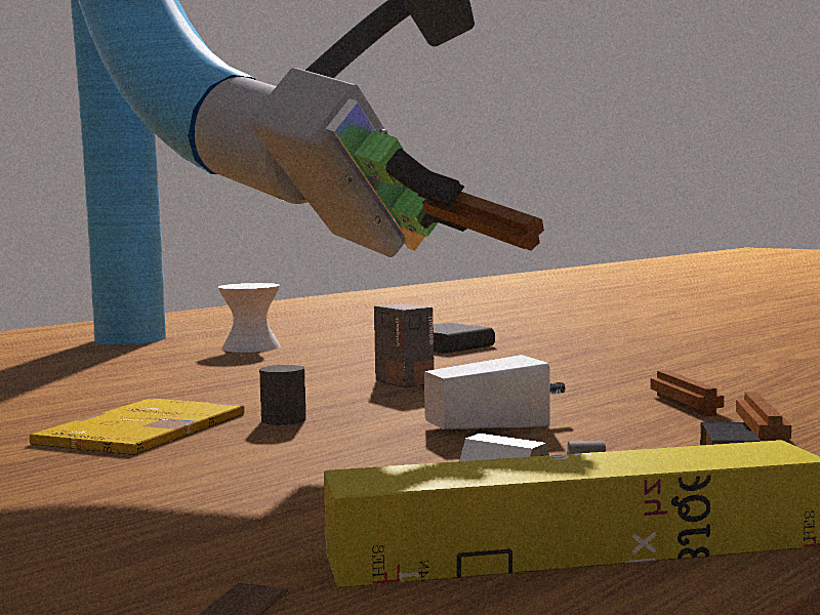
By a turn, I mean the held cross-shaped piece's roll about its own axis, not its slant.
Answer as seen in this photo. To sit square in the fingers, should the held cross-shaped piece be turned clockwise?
no
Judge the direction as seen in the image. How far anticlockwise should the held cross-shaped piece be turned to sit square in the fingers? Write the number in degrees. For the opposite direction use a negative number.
16
